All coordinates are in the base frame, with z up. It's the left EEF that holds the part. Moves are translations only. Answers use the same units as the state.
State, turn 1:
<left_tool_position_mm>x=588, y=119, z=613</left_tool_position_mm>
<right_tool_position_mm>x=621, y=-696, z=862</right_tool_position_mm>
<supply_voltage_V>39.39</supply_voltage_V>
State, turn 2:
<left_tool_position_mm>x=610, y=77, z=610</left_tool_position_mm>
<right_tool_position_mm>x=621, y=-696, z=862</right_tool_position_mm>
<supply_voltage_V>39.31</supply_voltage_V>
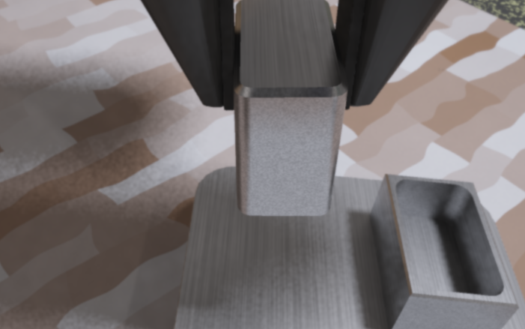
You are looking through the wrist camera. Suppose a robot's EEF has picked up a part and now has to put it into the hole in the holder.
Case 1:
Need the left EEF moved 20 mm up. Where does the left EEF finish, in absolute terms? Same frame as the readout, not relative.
x=610, y=77, z=630

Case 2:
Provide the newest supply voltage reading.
39.31 V

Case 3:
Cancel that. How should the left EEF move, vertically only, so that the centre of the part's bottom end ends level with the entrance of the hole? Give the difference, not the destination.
x=0, y=0, z=-18

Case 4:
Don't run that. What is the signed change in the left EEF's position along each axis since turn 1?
x=22, y=-42, z=-3
